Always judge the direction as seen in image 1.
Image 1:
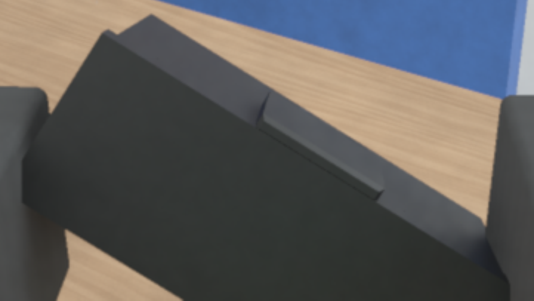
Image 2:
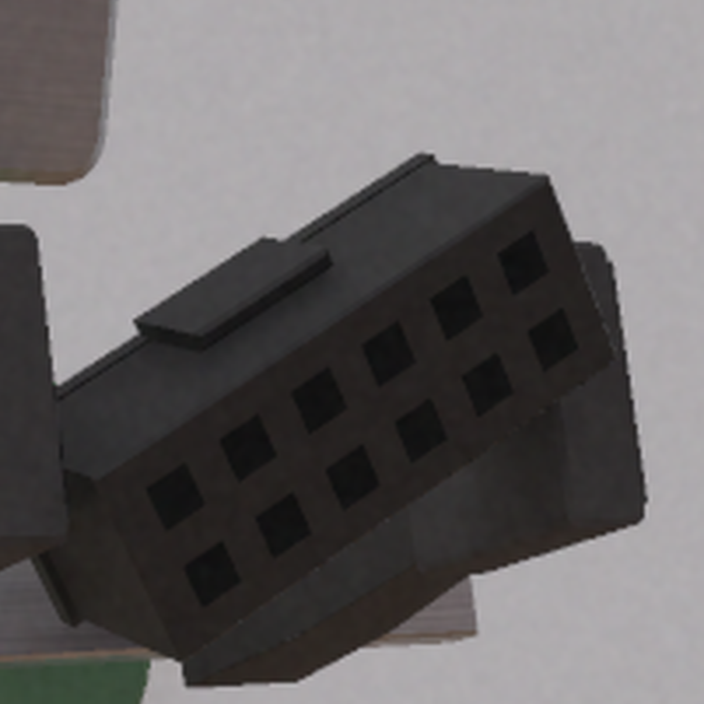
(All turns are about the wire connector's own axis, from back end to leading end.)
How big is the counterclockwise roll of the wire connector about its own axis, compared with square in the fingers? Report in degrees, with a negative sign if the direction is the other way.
-30.9
